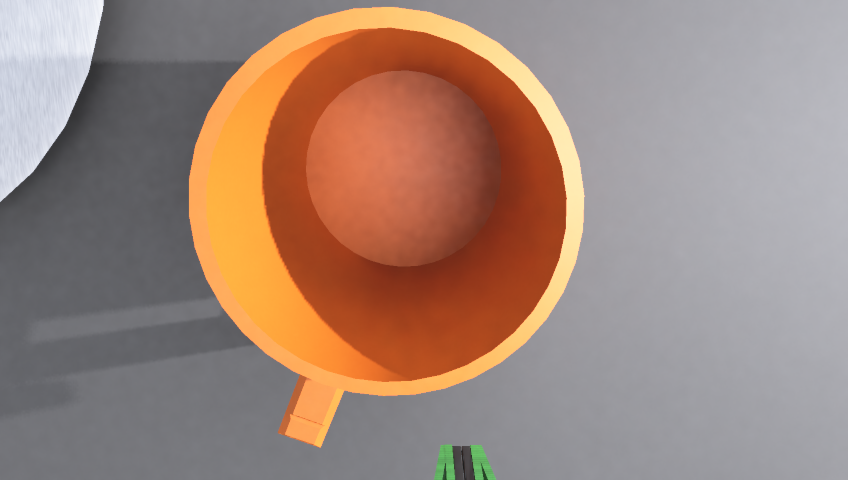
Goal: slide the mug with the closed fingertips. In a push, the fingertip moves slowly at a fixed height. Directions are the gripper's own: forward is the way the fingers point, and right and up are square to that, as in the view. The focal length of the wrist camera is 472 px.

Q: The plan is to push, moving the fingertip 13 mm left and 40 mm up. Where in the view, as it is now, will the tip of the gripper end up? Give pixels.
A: (409, 311)

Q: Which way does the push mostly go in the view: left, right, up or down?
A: up

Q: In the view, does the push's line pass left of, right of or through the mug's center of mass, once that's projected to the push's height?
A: Through it

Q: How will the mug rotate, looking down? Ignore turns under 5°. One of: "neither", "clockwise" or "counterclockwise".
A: neither

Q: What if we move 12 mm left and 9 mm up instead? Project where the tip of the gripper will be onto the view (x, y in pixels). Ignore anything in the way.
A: (412, 428)

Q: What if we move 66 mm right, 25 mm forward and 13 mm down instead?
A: (664, 440)
